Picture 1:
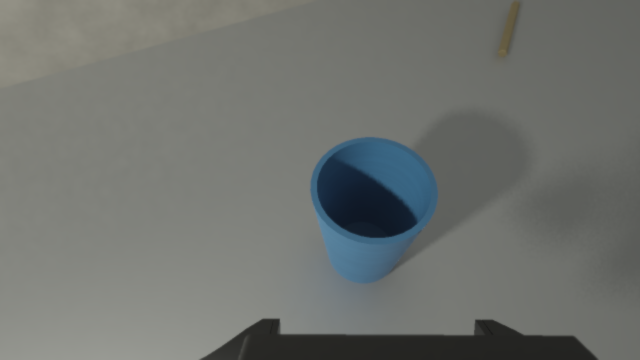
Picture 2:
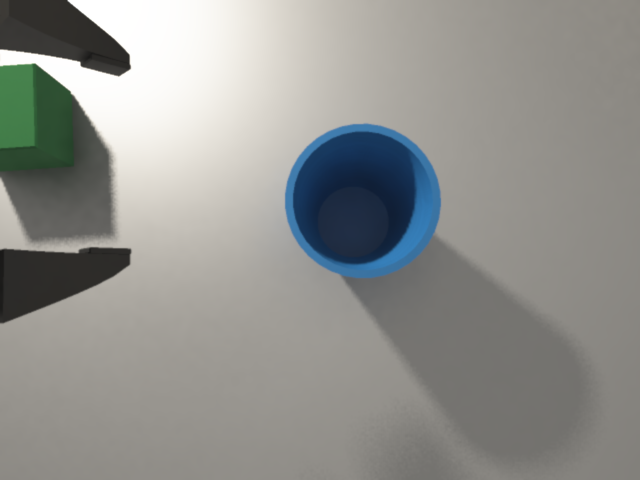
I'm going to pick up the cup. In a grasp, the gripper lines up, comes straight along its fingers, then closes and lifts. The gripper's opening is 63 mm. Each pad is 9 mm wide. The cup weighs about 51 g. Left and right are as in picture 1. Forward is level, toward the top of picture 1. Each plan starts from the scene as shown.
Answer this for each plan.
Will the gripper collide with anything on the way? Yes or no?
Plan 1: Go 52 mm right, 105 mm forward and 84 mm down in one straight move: Yes
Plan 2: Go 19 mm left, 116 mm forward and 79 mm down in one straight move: Yes
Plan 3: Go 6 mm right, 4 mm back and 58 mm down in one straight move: No
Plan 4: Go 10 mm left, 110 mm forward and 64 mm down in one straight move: Yes
